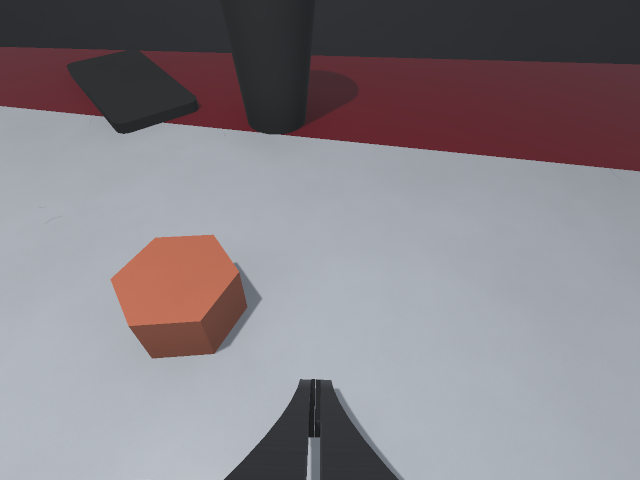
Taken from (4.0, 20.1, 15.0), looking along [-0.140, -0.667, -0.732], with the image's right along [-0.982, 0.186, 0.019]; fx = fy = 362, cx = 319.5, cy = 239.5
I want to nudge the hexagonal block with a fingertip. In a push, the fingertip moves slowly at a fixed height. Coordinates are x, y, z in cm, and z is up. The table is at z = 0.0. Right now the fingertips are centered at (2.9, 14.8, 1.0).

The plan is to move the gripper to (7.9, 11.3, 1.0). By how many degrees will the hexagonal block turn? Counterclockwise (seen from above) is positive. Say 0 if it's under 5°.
-21

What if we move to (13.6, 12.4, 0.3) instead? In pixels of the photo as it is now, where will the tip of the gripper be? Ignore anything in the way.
(43, 380)
